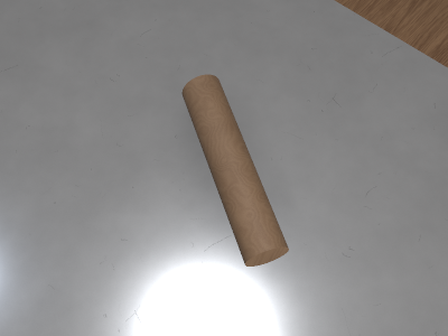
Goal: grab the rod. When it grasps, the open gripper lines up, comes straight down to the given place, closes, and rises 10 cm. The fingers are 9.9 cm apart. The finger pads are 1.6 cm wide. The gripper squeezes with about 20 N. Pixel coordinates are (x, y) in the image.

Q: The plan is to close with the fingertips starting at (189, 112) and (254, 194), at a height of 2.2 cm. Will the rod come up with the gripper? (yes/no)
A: no
